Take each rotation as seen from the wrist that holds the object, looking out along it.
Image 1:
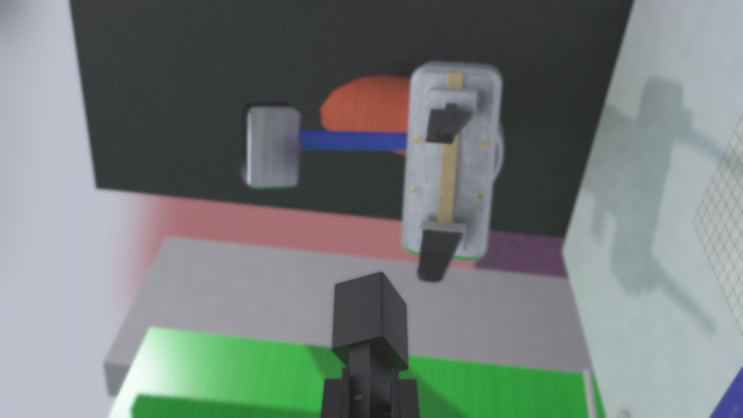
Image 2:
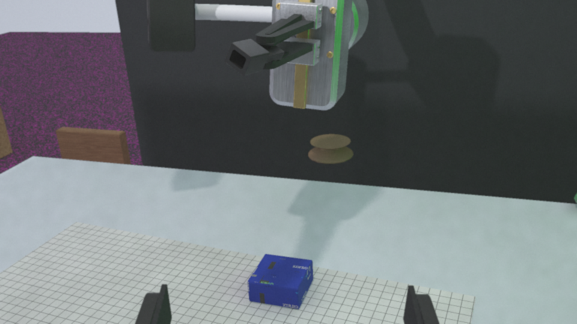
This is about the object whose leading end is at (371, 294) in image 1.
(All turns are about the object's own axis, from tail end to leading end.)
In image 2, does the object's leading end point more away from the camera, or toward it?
toward

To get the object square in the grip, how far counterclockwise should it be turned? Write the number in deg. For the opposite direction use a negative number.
-24.7
